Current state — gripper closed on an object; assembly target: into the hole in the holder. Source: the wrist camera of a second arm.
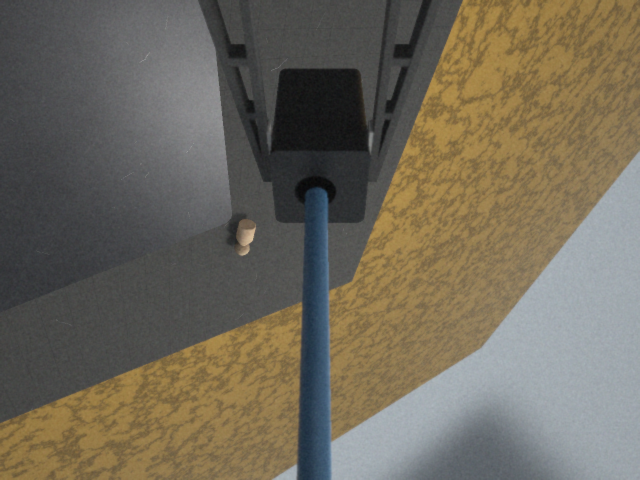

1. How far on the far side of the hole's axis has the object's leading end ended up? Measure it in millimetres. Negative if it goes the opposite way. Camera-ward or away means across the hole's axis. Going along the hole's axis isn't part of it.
-2.5
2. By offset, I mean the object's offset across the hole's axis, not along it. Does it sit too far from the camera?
No.
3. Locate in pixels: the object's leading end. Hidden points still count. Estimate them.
[316, 195]
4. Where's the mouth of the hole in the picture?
[315, 192]
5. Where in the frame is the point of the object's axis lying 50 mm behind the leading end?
[315, 342]
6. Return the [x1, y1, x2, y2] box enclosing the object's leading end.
[305, 187, 327, 203]
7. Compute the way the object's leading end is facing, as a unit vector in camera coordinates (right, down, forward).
[0.00, -0.75, 0.66]
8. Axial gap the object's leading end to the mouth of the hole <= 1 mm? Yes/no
No
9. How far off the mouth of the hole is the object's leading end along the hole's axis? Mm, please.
4.4 mm
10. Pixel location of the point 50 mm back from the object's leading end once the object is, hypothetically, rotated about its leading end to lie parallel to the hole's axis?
[315, 341]
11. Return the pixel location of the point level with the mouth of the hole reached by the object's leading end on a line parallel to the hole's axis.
[316, 186]
